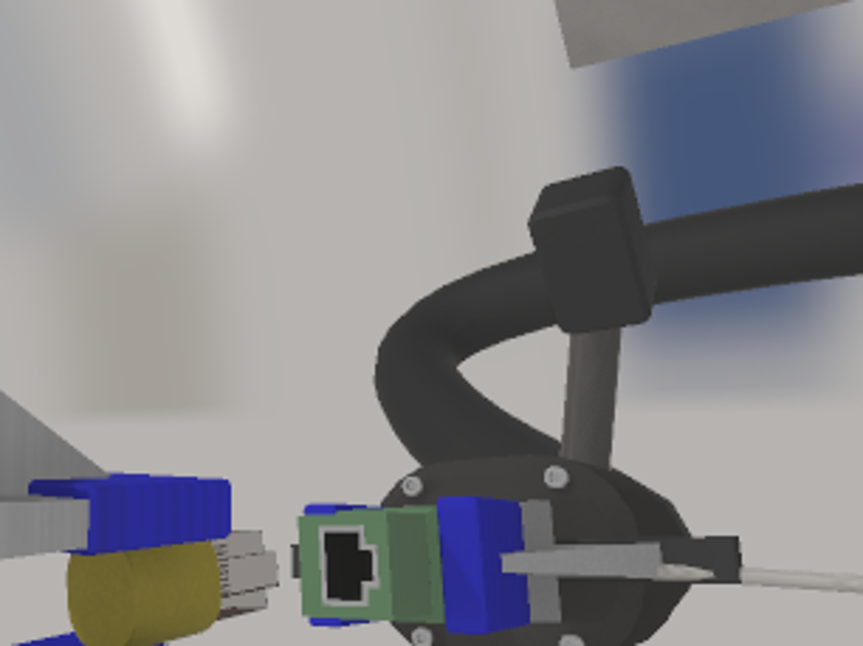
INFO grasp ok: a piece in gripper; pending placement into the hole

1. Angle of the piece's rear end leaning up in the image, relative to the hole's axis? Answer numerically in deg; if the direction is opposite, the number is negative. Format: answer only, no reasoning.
-5
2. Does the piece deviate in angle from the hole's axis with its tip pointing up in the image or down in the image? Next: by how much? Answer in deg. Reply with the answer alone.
up, 5 degrees
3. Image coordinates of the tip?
[247, 568]
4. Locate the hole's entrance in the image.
[343, 565]
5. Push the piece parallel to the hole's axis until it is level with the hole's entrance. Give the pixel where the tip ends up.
[343, 565]
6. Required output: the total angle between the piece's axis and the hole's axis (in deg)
5 degrees
